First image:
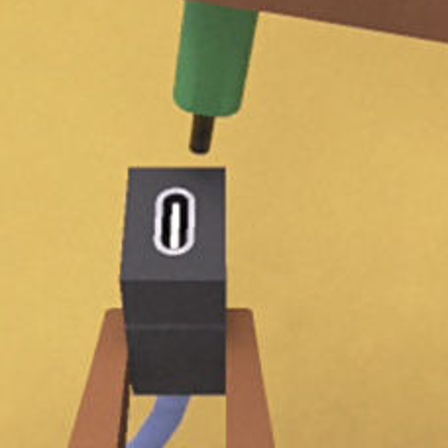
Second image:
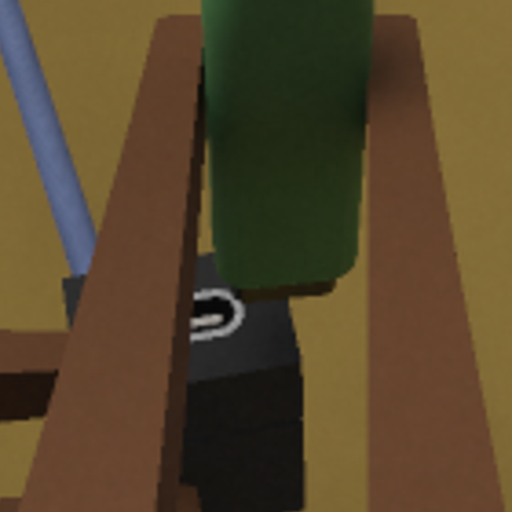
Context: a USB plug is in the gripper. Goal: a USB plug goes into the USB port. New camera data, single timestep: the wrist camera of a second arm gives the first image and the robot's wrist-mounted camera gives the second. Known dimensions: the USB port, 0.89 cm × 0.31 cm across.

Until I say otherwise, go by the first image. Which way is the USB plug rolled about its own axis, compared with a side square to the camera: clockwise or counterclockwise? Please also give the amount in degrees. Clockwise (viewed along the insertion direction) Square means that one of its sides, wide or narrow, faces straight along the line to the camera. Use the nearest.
Counterclockwise, 1°
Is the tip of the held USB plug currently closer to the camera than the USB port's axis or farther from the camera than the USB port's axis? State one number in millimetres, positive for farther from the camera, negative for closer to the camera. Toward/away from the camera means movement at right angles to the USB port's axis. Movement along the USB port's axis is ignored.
+8
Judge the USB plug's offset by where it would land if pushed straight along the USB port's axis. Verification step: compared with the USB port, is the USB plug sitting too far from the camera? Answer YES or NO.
YES
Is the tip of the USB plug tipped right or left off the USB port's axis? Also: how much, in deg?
Left, 8°
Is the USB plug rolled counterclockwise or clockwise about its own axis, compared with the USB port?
Clockwise
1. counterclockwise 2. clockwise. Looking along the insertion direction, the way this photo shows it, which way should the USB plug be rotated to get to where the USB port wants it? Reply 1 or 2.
1
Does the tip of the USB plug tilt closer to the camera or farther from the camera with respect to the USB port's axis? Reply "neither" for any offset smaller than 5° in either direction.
neither
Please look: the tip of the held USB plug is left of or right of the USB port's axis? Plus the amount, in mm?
Right, 4 mm
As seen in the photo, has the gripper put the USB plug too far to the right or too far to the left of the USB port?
It has put it too far to the right.
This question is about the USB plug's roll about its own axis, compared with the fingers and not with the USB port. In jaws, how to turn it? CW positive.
+8°
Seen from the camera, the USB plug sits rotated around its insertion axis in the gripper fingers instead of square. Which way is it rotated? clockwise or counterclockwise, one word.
counterclockwise
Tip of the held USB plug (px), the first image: [201, 131]
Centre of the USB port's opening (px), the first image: [174, 220]
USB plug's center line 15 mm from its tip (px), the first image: [218, 27]
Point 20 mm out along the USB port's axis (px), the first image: [167, 87]
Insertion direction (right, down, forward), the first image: [0.00, 0.64, 0.76]
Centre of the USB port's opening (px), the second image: [179, 319]
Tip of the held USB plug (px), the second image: [283, 286]
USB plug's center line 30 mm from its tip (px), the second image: [286, 72]
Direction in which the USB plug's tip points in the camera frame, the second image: [-0.03, 0.62, 0.78]
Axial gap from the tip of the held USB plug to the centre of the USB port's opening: 7 mm
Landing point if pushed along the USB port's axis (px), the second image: [285, 334]
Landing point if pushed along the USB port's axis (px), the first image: [202, 171]
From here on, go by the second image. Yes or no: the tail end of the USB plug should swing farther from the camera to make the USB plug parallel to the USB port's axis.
Yes
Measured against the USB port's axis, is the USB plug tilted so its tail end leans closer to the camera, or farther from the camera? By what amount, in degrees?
Closer, 8°
